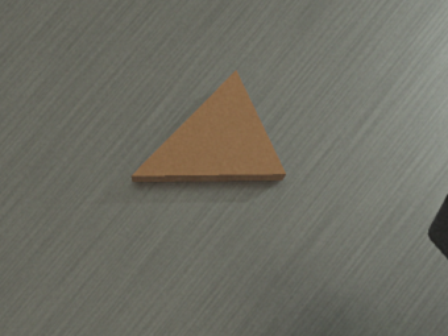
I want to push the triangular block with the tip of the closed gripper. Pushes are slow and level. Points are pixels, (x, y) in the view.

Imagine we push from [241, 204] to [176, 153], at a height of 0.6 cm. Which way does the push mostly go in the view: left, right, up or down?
left

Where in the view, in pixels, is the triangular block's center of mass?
[217, 142]

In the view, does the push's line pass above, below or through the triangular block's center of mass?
Below it

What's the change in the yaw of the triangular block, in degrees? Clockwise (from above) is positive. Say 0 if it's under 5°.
26
